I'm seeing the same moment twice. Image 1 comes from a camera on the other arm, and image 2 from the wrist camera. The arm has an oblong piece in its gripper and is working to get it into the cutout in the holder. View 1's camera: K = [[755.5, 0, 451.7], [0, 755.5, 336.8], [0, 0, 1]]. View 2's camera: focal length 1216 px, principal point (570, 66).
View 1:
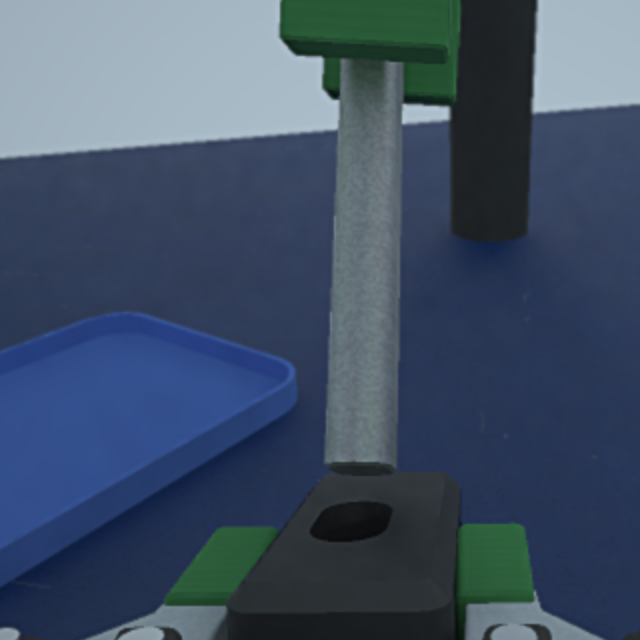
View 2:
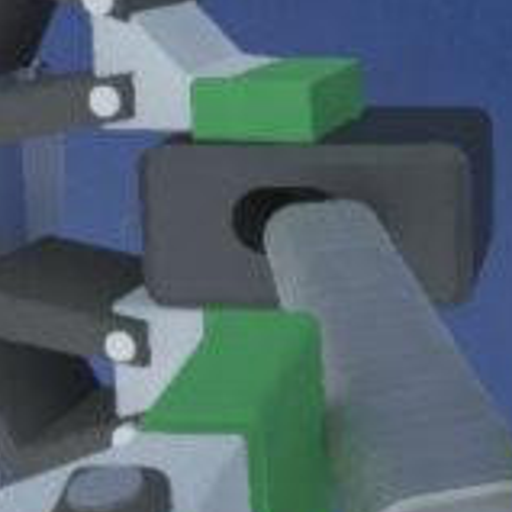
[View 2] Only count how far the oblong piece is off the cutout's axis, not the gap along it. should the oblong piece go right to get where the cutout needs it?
no

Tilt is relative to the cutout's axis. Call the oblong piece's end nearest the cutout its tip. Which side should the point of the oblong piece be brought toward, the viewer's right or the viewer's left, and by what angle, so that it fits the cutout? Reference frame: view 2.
The viewer's right, 21°
